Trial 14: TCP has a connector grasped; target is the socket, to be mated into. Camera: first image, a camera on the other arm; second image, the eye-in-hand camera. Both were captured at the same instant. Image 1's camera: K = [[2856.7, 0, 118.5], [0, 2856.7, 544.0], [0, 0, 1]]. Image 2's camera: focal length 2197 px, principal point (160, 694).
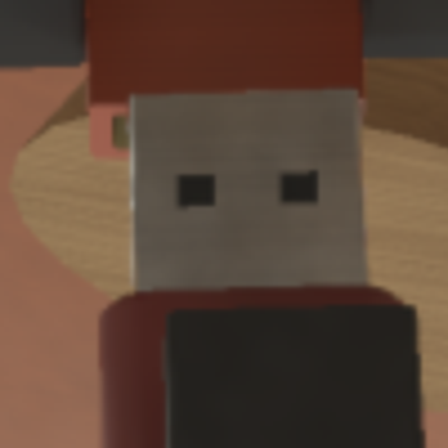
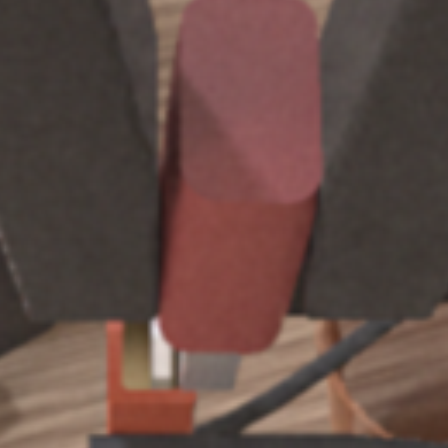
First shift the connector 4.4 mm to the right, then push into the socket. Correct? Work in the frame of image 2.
No. That move goes the wrong way. Swing the connector's back end 2° to the left, pivoting on its tip. Shift the connector 4.4 mm to the left. Then guide it straight in.
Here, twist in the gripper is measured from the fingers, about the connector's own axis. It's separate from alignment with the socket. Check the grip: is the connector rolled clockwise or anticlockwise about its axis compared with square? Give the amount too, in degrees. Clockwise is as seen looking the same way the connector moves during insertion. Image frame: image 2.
0°
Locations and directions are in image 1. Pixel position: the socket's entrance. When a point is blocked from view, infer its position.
(225, 129)
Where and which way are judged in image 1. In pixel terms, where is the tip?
(242, 107)
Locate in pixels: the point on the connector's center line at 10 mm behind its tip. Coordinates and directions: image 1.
(249, 283)
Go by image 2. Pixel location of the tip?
(205, 323)
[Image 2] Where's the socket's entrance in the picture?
(151, 318)
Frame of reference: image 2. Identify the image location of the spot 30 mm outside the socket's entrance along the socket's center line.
(159, 142)
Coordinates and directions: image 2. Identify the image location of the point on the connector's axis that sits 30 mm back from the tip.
(240, 148)
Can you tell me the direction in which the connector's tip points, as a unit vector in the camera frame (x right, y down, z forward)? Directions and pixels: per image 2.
[-0.06, 0.23, 0.97]
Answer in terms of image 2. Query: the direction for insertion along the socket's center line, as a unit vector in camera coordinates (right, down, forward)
[-0.02, 0.24, 0.97]
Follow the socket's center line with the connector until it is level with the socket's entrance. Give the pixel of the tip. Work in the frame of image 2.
(205, 326)
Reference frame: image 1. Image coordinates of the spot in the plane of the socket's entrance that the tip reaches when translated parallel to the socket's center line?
(241, 95)
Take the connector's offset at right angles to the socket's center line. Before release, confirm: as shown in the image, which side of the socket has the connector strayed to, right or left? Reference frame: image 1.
Right
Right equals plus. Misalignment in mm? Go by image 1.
0.9 mm
